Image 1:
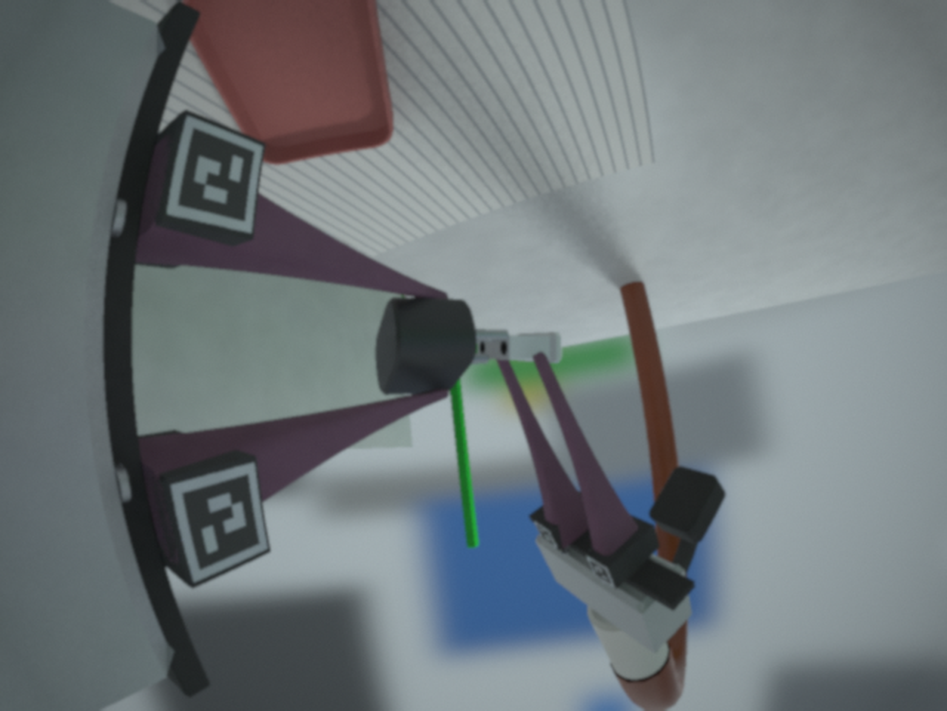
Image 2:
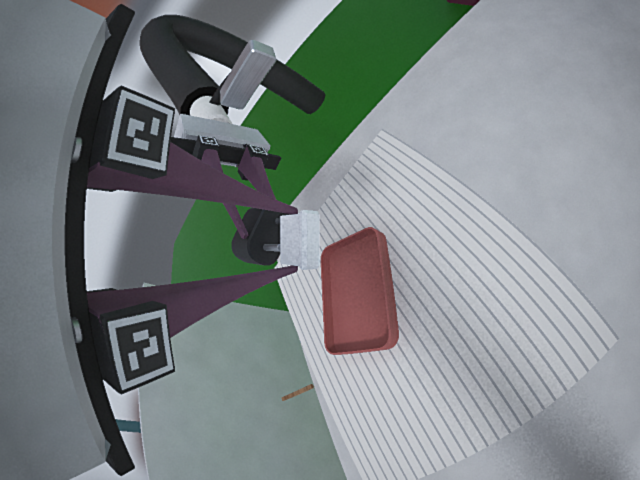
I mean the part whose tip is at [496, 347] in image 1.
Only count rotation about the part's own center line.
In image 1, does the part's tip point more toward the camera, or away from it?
Away
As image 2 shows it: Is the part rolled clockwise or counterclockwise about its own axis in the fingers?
Clockwise
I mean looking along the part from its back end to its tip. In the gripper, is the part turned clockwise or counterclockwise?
Counterclockwise
